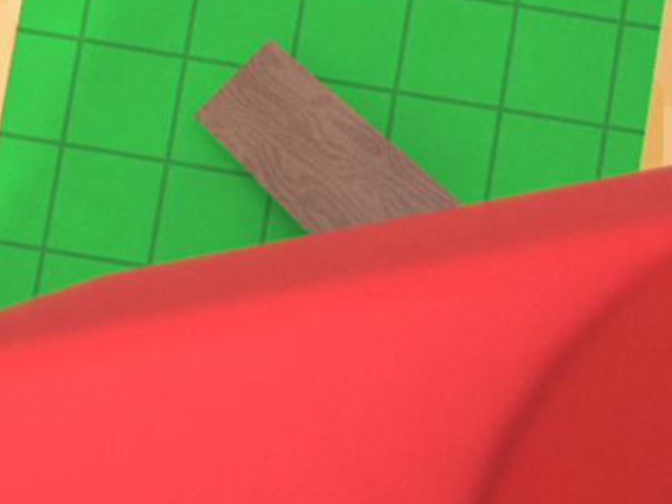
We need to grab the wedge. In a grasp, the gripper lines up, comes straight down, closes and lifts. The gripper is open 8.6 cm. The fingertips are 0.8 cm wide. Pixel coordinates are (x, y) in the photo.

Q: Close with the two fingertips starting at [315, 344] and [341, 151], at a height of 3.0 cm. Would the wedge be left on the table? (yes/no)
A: yes
